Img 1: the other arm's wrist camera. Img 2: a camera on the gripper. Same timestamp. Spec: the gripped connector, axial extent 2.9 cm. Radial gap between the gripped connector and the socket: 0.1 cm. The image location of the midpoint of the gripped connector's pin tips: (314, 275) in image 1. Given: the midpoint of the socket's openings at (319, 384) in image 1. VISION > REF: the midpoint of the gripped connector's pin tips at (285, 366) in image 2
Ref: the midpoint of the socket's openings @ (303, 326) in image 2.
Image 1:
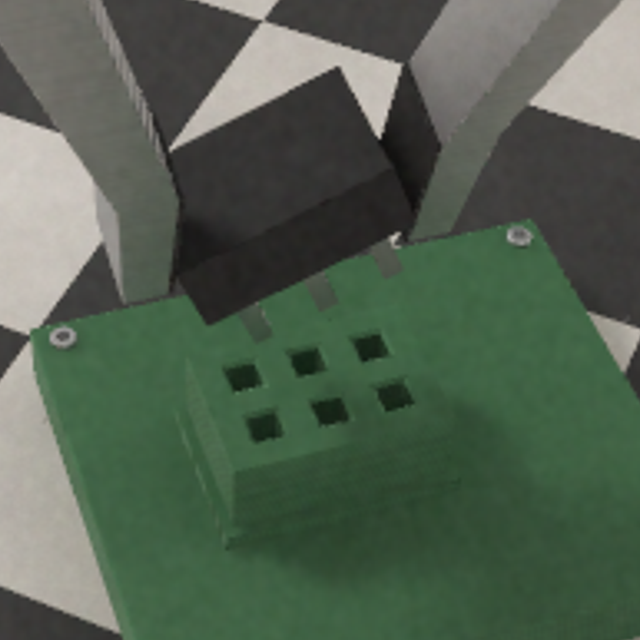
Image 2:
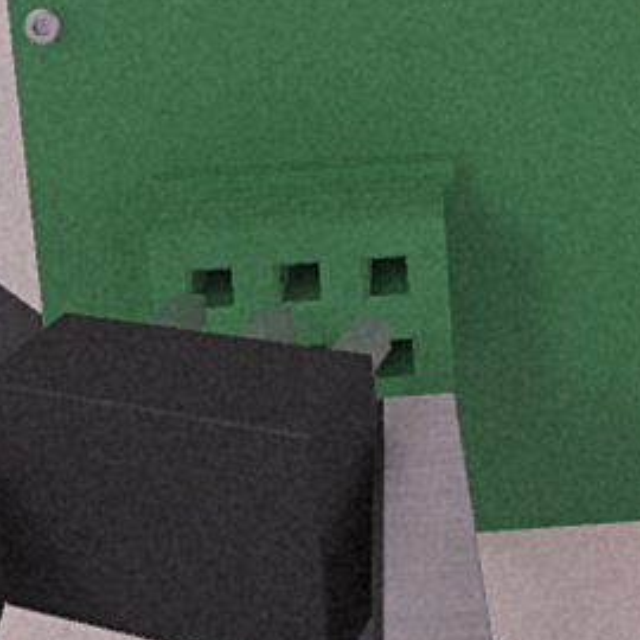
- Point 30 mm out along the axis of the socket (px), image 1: (327, 263)
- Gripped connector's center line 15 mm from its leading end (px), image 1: (286, 222)
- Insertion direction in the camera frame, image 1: [-0.04, 0.61, 0.79]
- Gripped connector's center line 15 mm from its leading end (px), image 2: (221, 441)
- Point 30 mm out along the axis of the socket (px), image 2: (279, 462)
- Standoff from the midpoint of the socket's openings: 21.1 mm
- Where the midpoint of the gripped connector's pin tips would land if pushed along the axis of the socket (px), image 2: (301, 283)
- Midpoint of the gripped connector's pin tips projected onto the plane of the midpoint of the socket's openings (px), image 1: (309, 358)

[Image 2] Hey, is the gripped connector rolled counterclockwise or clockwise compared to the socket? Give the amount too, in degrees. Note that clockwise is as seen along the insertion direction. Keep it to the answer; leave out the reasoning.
0°

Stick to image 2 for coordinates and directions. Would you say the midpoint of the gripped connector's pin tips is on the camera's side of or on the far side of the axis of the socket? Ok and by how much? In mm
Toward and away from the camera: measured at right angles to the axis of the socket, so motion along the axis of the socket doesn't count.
6.1 mm to the camera's side

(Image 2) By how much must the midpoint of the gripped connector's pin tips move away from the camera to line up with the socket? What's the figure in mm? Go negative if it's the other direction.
6.1

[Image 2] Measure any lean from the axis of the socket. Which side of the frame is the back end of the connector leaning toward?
Left

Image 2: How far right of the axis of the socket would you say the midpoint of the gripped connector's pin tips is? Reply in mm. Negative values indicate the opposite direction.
-1.3

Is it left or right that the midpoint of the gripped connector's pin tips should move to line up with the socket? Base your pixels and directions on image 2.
Right

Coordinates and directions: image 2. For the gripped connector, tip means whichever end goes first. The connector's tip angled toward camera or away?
toward

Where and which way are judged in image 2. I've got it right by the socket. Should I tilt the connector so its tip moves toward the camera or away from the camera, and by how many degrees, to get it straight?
Tip away from the camera, 6°
